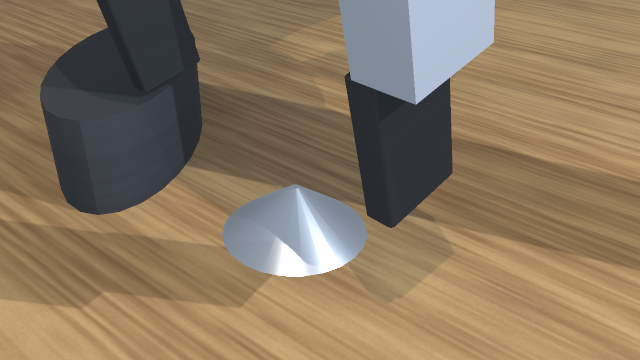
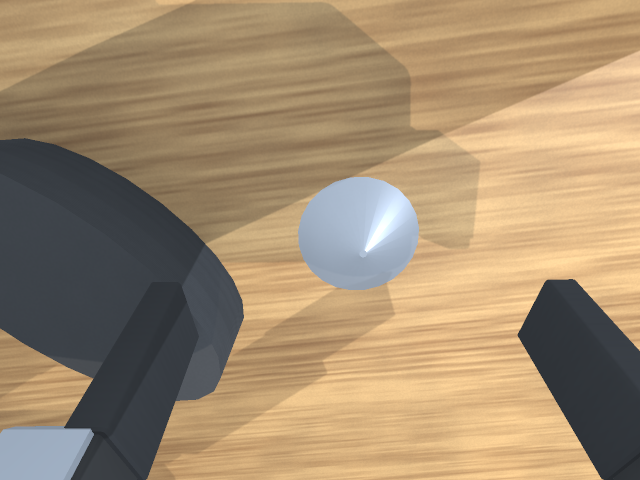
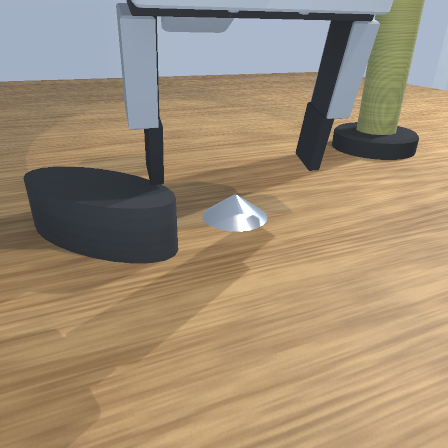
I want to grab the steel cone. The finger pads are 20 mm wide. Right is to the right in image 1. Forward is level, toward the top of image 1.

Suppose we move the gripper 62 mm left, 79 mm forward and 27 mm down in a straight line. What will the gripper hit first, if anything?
The oval block
